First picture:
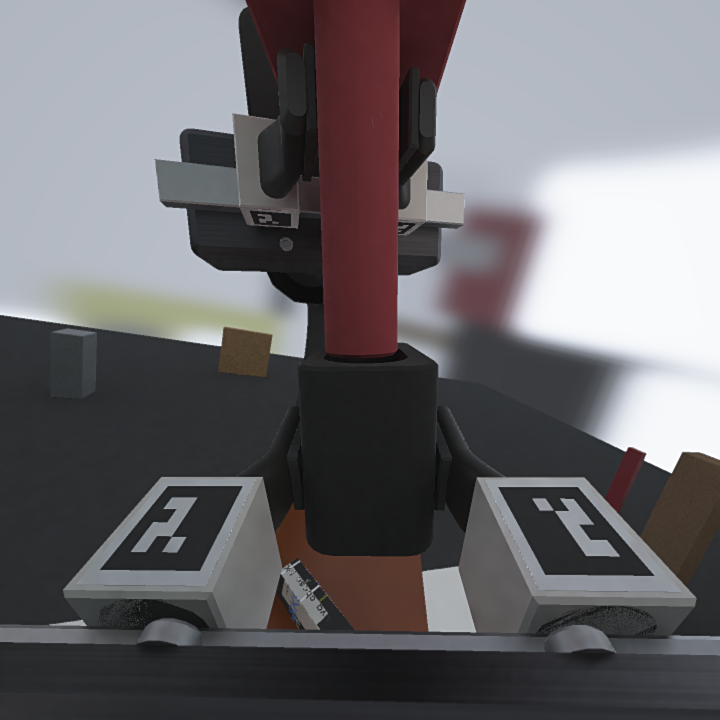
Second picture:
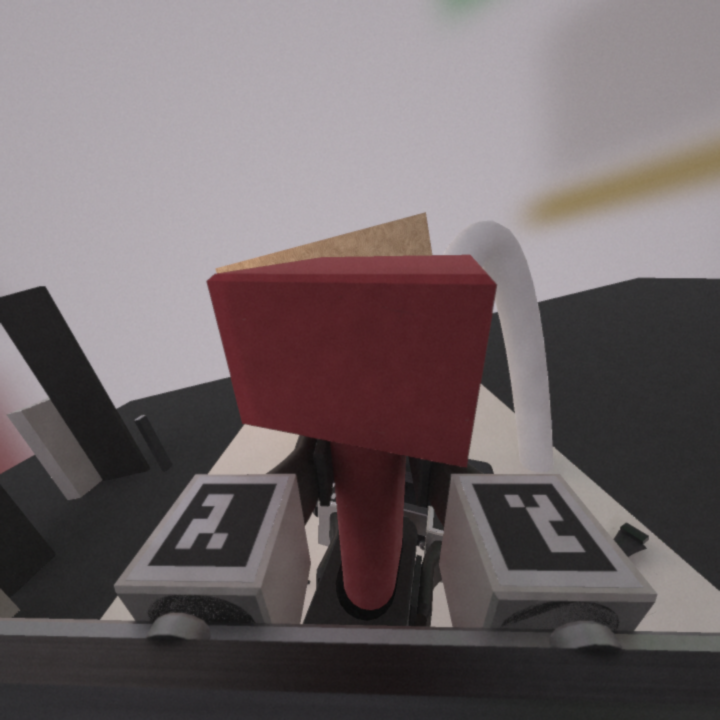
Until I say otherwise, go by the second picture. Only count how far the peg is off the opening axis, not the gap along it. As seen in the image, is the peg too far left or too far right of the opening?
Too far right

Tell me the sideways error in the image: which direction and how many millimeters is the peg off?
Right, 1 mm

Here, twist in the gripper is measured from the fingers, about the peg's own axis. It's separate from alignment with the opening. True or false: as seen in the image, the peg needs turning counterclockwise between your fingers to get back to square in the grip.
True

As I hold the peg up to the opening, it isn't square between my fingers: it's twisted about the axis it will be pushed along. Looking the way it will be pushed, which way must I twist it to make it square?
Counterclockwise
